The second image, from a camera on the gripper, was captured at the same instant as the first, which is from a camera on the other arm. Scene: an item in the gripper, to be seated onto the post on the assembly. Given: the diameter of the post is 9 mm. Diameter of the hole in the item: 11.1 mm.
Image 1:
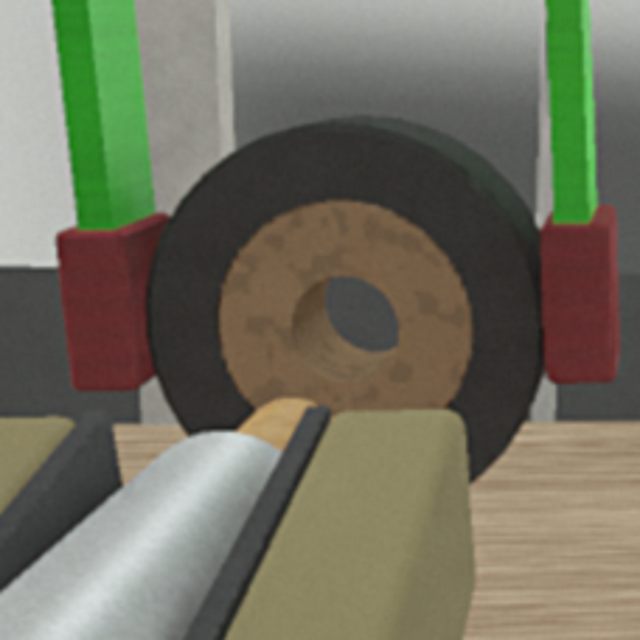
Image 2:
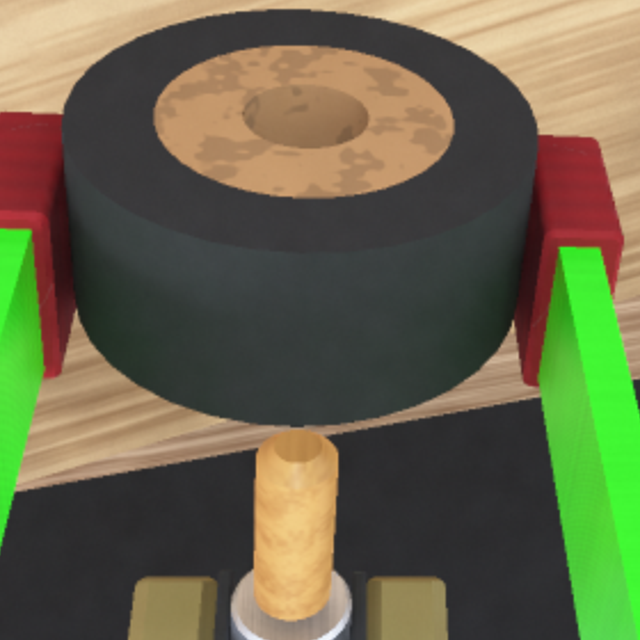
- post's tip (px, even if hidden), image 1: (299, 442)
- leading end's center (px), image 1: (345, 329)
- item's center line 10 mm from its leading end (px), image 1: (361, 315)
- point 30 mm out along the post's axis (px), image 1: (357, 375)
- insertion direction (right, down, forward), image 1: [0.01, 0.29, -0.96]
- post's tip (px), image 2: (297, 446)
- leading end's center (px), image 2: (301, 284)
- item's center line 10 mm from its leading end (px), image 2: (303, 197)
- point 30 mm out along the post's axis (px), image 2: (306, 222)
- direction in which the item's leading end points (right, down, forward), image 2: [-0.11, 0.83, 0.55]
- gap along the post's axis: 27 mm
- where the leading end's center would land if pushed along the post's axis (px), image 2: (293, 483)
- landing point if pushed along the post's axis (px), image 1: (290, 382)

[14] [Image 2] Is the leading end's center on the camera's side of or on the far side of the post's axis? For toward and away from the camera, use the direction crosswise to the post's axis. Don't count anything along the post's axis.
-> camera's side

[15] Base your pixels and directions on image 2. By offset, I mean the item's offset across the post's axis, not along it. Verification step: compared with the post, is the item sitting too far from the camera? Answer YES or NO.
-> NO

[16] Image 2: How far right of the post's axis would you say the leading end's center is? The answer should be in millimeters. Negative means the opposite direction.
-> 0
